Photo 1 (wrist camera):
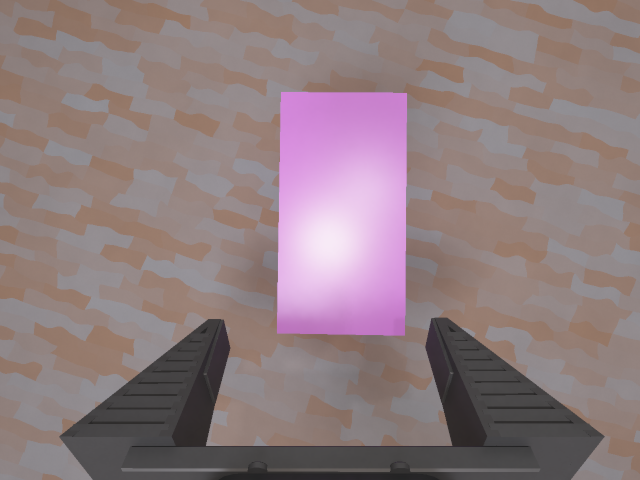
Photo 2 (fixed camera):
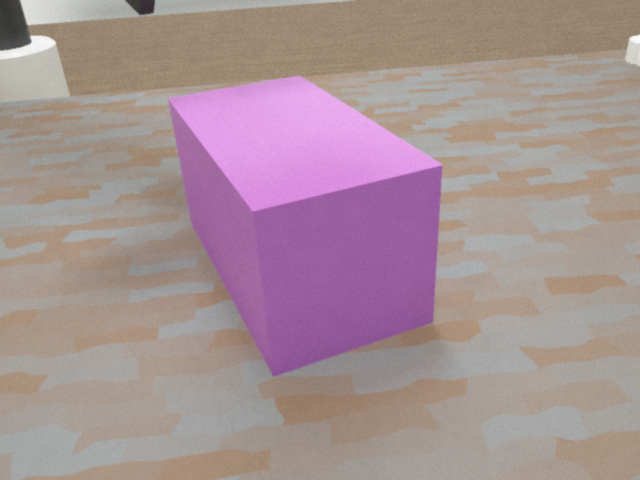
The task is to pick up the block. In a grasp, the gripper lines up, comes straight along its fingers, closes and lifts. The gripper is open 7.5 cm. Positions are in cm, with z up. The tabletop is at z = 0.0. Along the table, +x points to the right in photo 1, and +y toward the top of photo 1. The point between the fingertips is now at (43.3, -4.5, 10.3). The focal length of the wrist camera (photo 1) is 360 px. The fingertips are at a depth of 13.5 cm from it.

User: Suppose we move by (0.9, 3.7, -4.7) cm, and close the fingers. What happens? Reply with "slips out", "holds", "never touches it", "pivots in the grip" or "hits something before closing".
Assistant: holds
